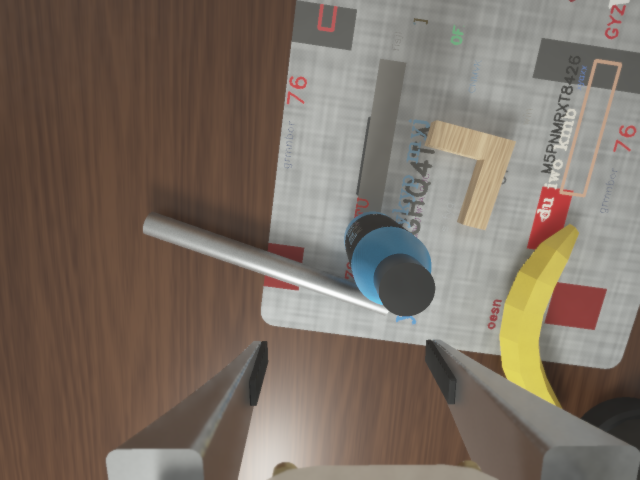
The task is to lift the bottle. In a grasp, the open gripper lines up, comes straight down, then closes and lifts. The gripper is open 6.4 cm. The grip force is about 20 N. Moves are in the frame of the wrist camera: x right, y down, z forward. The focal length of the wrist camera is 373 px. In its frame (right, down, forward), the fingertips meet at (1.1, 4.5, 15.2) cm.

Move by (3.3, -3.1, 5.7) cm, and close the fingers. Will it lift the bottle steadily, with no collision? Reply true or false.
true
